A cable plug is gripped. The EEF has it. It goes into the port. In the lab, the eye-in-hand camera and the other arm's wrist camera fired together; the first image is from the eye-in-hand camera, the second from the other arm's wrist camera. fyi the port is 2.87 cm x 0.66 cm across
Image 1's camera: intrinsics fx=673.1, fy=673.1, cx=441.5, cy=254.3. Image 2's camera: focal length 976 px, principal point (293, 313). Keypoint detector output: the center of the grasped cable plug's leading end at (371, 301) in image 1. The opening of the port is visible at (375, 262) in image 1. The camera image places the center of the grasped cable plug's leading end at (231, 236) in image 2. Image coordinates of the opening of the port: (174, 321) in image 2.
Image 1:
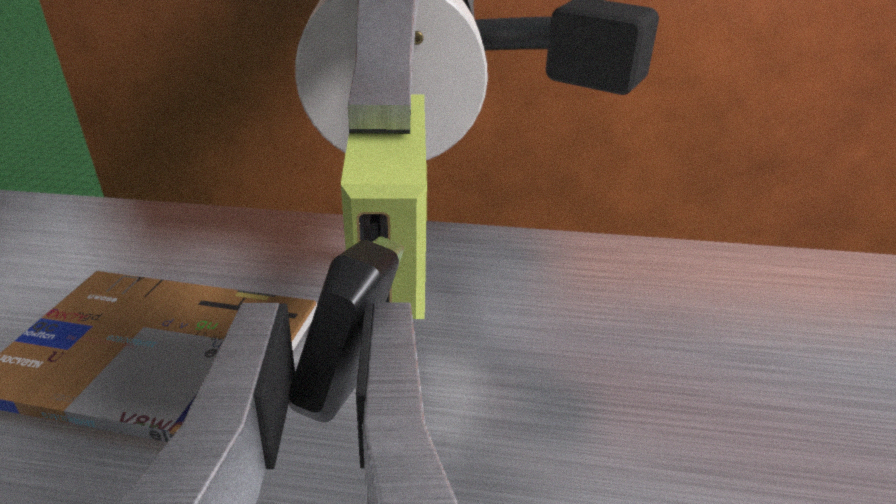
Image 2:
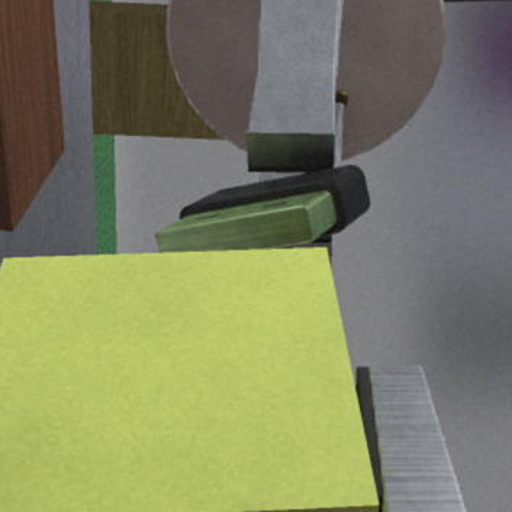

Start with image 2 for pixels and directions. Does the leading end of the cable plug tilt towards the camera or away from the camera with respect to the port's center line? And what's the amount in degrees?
11° towards
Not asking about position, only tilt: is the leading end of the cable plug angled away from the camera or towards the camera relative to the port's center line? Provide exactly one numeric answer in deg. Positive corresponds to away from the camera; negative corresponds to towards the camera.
-11
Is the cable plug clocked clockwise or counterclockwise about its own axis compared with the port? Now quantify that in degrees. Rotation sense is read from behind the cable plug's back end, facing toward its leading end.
16° clockwise
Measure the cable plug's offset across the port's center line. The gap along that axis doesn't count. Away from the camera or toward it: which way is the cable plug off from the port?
toward
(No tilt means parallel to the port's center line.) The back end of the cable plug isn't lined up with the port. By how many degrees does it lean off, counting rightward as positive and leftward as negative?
+26°
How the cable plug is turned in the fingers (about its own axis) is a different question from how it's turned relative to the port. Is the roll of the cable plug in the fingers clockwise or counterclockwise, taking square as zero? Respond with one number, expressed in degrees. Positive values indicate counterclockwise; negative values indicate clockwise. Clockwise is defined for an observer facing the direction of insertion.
-19
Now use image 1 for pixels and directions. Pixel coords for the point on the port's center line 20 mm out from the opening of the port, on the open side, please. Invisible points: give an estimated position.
(371, 318)
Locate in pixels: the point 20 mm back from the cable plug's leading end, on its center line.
(342, 331)
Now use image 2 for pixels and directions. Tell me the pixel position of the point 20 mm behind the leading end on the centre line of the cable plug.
(278, 208)
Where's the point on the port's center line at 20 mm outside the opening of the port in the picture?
(178, 252)
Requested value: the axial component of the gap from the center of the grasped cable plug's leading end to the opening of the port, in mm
23.7
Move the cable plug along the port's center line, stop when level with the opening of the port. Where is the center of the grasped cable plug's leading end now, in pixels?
(234, 316)
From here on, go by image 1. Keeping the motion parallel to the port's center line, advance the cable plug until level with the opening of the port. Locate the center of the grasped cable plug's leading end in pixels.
(376, 234)
